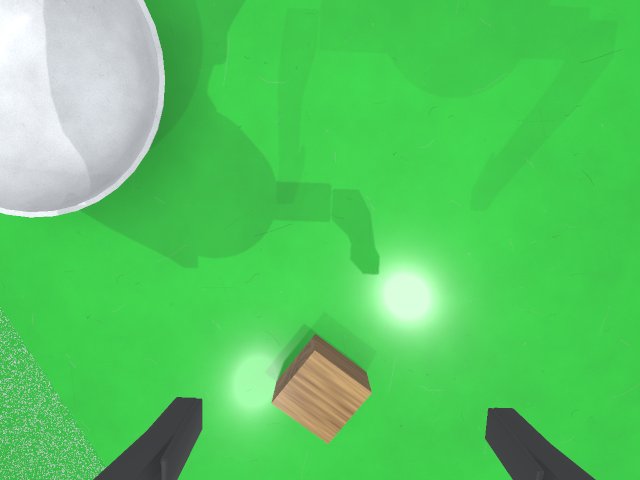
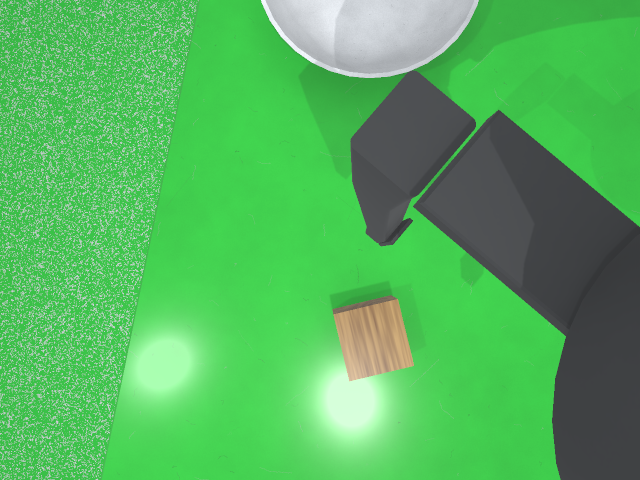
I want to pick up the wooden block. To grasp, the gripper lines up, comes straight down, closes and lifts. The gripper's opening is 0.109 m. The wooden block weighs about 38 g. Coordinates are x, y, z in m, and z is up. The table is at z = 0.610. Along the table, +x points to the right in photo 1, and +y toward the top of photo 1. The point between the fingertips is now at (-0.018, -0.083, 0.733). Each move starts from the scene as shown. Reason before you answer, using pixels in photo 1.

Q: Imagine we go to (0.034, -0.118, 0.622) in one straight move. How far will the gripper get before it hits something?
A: Path of the gripper's tip: (344, 418) to (407, 365)
Height above the table: 0.123 m to 0.012 m
After 0.110 m, a finger hits the wooden block at (317, 376).
Answer: About 0.110 m

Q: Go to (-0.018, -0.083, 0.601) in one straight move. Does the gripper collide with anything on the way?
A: Path of the gripper's tip: (344, 418) to (332, 308)
Height above the table: 0.123 m to -0.009 m
After 0.124 m, a finger hits the table at (408, 307).
Answer: Yes

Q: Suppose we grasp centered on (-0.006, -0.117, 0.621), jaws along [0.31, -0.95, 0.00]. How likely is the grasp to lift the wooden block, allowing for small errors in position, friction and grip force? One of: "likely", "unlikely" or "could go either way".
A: Open fingertips: (327, 292) and (373, 431)
Their height above the table: 0.011 m
Way in: clear.
The fingers overlap it by 0.017 m from their tips.
They meet a corner or a slope.
That's too steep for friction to hold.
Answer: unlikely
